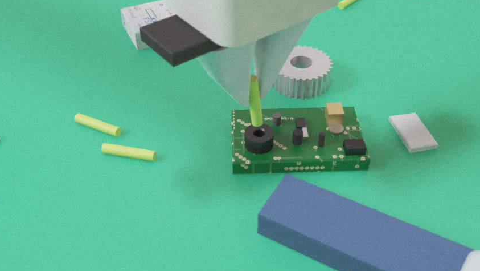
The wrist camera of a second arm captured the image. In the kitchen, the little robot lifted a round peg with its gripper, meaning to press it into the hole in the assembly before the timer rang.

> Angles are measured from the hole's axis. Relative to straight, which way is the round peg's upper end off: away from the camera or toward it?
Its upper end is off toward the camera.
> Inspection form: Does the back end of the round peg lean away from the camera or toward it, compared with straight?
The back end leans 5° toward the camera.
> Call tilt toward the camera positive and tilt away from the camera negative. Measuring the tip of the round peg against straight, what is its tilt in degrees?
-5°
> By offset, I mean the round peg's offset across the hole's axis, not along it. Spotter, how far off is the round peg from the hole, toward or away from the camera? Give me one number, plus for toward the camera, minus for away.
+4.4 mm
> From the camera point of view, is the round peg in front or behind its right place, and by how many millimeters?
In front, 4.4 mm
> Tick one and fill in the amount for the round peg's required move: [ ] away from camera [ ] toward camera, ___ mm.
Away from camera, 4.4 mm
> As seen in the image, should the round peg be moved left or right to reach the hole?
Right
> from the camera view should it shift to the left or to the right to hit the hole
to the right
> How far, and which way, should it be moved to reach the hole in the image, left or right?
0.9 mm right
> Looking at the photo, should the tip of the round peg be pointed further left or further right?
It should be pointed further left.
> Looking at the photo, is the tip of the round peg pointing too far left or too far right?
It's pointing too far right.
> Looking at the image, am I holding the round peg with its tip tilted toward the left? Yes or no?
No
